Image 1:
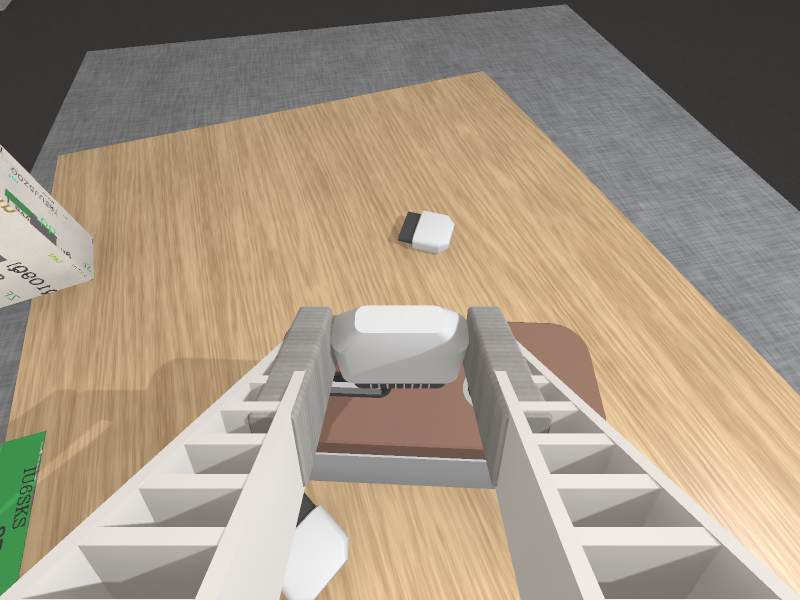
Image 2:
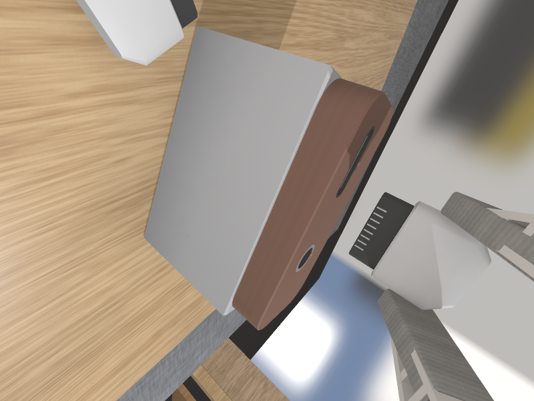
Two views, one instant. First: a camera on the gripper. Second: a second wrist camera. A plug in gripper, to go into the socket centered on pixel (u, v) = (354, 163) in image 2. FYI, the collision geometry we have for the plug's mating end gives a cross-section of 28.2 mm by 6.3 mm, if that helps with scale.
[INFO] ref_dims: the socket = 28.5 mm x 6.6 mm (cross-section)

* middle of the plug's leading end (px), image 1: [400, 378]
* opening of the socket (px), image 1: [347, 384]
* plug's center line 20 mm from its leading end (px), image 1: [400, 349]
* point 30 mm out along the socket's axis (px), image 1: [334, 344]
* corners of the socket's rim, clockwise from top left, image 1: [307, 373], [388, 376], [387, 395], [304, 391]
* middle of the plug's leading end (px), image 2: [366, 224]
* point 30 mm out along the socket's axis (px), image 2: [434, 200]
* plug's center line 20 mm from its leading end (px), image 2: [419, 254]
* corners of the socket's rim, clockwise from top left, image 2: [371, 128], [374, 130], [340, 194], [336, 195]
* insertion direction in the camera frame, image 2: [-0.76, -0.48, 0.43]
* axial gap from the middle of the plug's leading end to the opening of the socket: 15.2 mm
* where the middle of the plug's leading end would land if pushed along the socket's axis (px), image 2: [331, 204]
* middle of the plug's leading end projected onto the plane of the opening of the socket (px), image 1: [400, 395]
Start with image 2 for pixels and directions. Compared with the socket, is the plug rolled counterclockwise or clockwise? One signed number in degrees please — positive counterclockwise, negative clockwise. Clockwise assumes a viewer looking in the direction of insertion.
2
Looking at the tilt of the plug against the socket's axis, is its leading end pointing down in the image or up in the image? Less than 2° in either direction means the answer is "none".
none
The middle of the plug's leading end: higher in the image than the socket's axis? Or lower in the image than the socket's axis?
lower
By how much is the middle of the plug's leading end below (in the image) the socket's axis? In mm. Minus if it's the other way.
18.5
